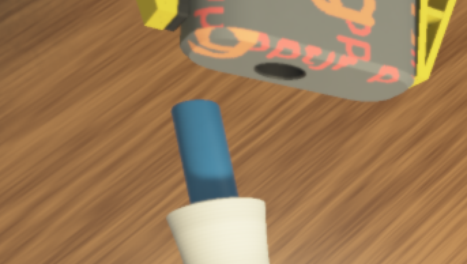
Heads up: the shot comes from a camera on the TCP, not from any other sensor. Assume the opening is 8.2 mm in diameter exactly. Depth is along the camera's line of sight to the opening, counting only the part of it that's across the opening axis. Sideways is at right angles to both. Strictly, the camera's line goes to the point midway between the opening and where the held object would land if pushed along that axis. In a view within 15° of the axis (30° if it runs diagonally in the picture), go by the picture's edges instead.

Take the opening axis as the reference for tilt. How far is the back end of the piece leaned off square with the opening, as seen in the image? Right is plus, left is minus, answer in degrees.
12°
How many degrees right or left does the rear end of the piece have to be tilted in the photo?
12° left.
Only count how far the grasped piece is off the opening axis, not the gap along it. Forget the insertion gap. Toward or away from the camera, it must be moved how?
Away from the camera
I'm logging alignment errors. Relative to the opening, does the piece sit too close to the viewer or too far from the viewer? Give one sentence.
It sits too close to the viewer.
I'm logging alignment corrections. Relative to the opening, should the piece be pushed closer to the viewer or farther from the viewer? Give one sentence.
It should be pushed farther from the viewer.
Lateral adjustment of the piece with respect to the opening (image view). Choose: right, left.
Right
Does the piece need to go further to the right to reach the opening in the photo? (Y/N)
Y
